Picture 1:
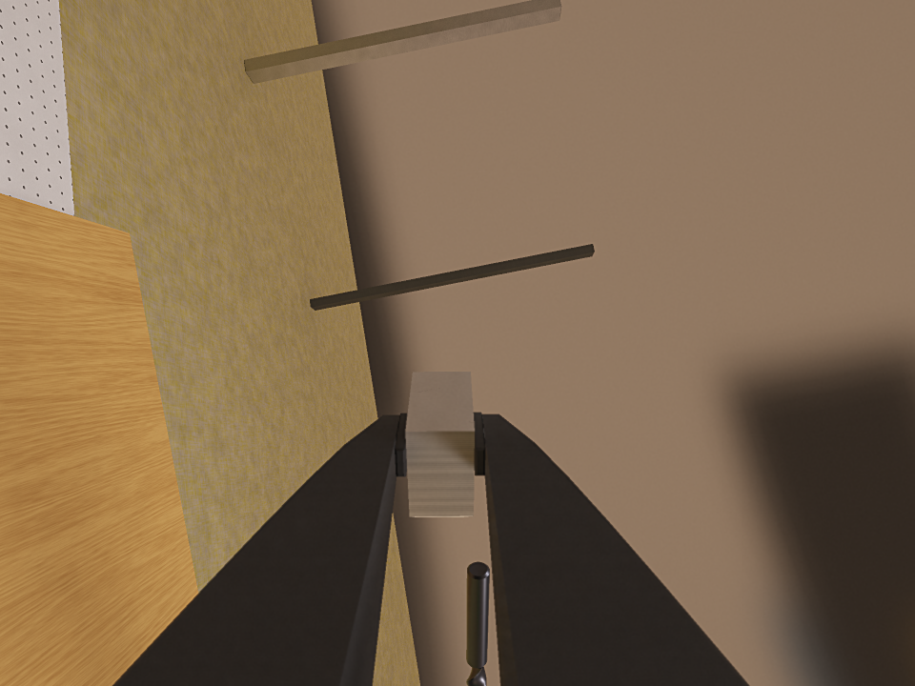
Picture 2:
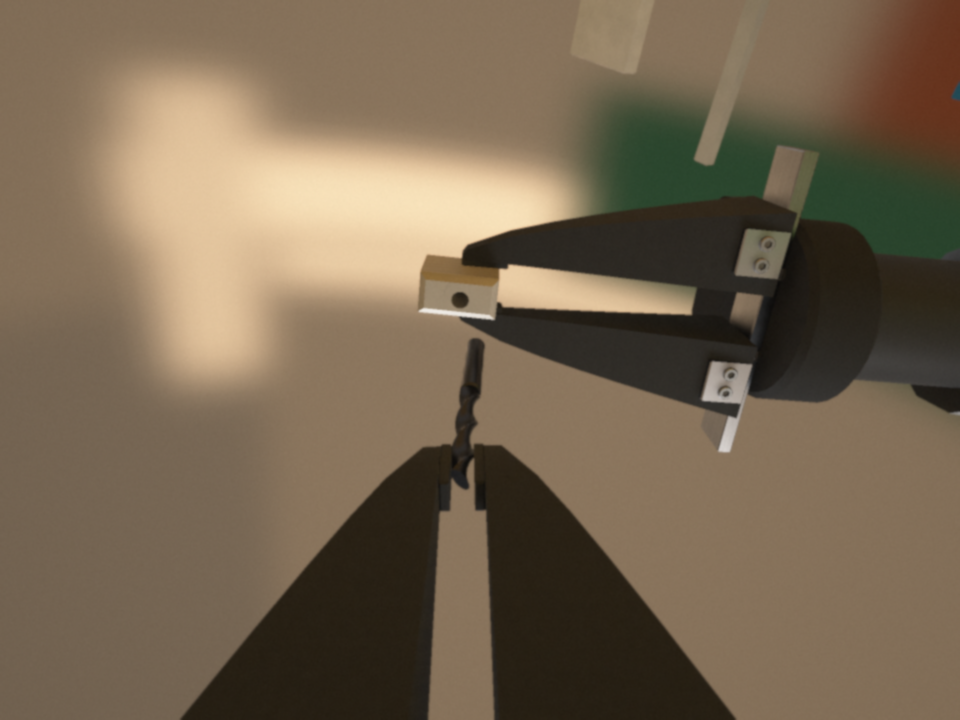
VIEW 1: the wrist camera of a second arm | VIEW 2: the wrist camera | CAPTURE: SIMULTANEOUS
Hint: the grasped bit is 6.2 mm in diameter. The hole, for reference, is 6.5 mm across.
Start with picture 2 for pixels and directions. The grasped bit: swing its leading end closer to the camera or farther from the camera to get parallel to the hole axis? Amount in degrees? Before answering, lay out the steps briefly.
If it were straight, the grasped bit would be seen about 22° from end-on
It's seen about 22° from end-on
Its back end leans 22 - 22 = 0°
Final answer: 0°
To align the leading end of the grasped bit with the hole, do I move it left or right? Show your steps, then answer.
Leading end at (475, 345), hole at (460, 300)
Gap along the axis ≈ 21.1 mm
Pushed straight in, it lands at (477, 324)
Its miss has a component of 20.0 px right
Scale that way ≈ 2.73 px/mm
Offset = 20.0 / 2.73 = 7.3 mm
Final answer: Left
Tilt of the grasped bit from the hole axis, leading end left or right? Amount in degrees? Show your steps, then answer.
Leading end at (475, 345)
50 mm back along its center line: (467, 415)
If it were straight, that would be at (470, 415)
The difference has a component of 2.9 px left
At about 3.73 px/mm, that's 2.9 / 3.73 = 0.8 mm
Its back end leans asin(0.8 / 50) = 1° that way, so its leading end points right
Final answer: Right, 1°
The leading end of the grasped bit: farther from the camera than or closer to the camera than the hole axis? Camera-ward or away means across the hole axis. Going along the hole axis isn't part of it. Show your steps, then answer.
Picture 2: leading end at (475, 345), hole at (460, 300)
Picture 1: leading end at (478, 568), hole at (445, 488)
Let g be the gap along the axis, d the offset away from picture 2's camera, and s the offset to the right in picture 2
s ≈ 7.3 mm
In picture 2 it looks 14.3 mm out along the axis: 0.31 g + 0.95 d - 0.05 s = 14.3
In picture 1 it looks 21.1 mm out along the axis: 0.78 g + 0.62 s = 21.1
Solving: g = 21.2 mm, d = 8.5 mm
Final answer: Farther
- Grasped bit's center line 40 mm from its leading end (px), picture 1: (476, 668)
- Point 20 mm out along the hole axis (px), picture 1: (446, 546)
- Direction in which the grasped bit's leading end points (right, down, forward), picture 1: [0.00, -0.90, -0.44]
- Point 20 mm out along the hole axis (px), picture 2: (457, 318)
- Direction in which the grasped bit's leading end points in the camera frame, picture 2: [0.04, -0.39, 0.92]
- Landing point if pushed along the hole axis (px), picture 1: (479, 506)
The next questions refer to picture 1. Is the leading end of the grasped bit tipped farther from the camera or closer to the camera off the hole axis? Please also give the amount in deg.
Closer, 1°
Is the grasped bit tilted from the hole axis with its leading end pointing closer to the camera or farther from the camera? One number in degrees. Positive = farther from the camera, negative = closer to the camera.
-1
